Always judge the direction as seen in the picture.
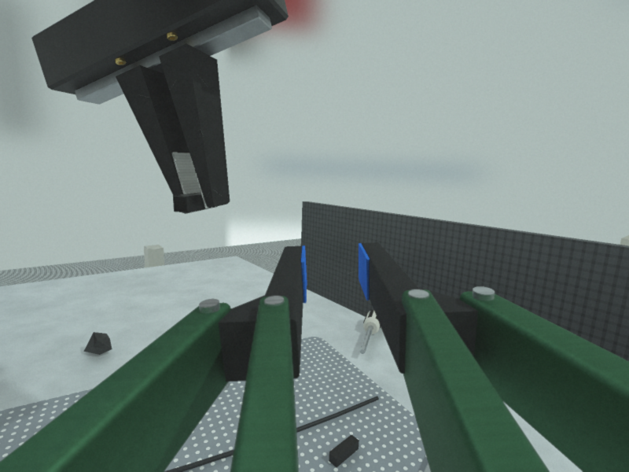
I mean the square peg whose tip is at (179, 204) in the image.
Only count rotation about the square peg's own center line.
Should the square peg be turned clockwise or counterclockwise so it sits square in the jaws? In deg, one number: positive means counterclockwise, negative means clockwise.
16
